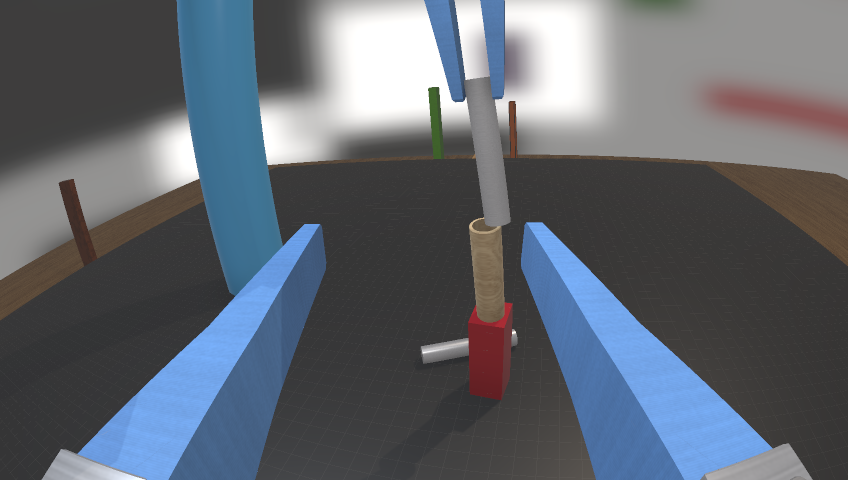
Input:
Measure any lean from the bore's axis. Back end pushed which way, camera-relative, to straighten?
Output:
Toward the camera.
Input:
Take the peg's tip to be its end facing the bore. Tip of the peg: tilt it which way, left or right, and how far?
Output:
3° to the left
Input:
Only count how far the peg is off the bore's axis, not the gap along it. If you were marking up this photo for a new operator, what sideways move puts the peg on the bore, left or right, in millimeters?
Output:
Left, 6.7 mm
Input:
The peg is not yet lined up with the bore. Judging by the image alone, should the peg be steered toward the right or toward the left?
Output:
Toward the left
